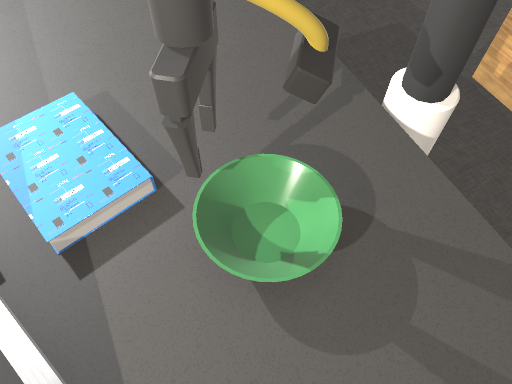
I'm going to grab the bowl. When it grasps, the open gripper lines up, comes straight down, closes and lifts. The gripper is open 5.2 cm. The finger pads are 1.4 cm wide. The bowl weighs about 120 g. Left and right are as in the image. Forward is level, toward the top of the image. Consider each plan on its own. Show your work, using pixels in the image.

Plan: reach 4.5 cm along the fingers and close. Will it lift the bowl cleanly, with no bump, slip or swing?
Open fingertips: (200, 196) and (211, 158)
Their height above the table: 1.9 cm
Way in: a finger hits the bowl at (204, 184).
Answer: No.

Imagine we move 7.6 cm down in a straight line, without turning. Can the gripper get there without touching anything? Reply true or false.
Path of the gripper's tip: (202, 150) to (208, 192)
Height above the table: 6.4 cm to -1.1 cm
After 2.1 cm, a finger hits the bowl at (204, 184).
Answer: false
